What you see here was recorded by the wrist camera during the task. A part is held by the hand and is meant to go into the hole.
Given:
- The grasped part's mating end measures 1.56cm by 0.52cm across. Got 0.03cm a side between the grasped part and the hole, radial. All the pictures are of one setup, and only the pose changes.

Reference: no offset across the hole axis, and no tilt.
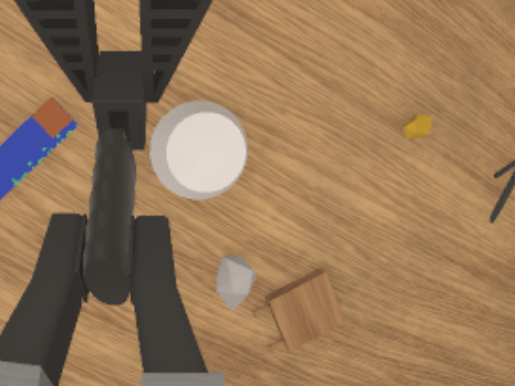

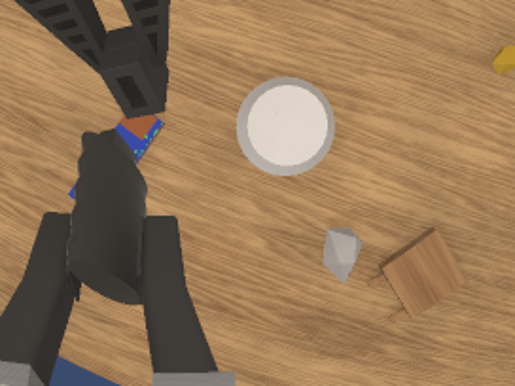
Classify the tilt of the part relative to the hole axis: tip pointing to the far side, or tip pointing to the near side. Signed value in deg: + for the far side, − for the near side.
-1

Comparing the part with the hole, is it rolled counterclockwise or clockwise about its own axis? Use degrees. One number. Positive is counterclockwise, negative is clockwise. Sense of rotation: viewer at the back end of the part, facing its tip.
2

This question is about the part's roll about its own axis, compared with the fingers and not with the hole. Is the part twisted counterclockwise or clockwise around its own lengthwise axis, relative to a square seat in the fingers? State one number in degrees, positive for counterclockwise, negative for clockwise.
22

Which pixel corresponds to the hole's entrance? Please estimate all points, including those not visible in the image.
(132, 93)

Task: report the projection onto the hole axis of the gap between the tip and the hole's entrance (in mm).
25.5

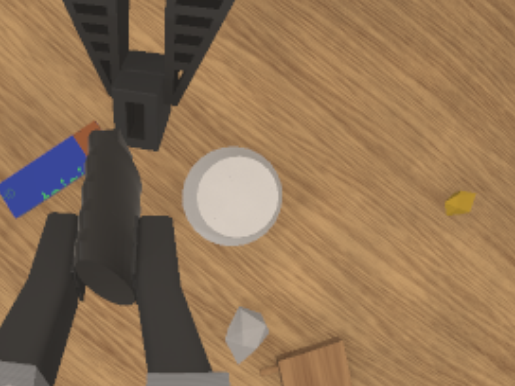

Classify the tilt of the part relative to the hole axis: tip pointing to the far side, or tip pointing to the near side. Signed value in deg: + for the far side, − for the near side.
-5

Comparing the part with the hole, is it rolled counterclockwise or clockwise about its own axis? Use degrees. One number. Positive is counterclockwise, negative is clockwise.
13

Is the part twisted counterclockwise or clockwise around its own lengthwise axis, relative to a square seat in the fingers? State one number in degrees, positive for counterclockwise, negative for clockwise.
13

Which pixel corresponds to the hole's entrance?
(135, 121)

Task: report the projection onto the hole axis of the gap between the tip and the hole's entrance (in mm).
11.7

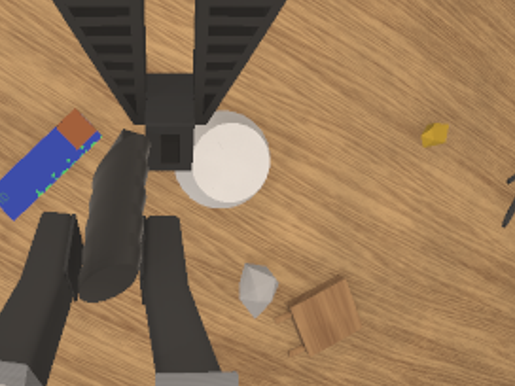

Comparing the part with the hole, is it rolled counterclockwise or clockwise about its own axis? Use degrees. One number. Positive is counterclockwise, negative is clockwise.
-25

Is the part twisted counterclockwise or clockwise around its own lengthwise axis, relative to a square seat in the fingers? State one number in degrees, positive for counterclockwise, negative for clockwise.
-25

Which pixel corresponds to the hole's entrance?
(169, 150)

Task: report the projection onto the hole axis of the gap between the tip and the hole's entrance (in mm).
1.7

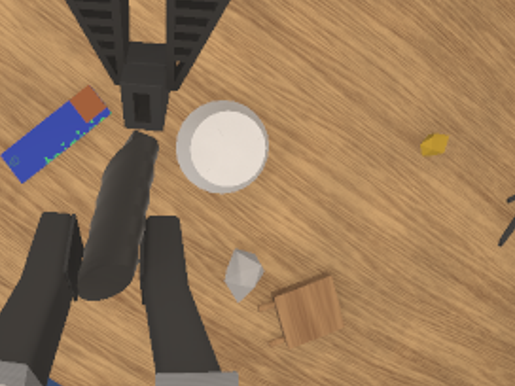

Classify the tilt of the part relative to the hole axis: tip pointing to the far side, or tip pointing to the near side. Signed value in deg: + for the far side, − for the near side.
0

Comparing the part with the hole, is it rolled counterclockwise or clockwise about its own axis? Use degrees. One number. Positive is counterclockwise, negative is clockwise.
-25

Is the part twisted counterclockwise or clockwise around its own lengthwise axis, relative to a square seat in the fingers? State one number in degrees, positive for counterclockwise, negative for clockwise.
-25

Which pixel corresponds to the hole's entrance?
(142, 108)

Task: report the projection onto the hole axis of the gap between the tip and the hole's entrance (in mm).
27.0
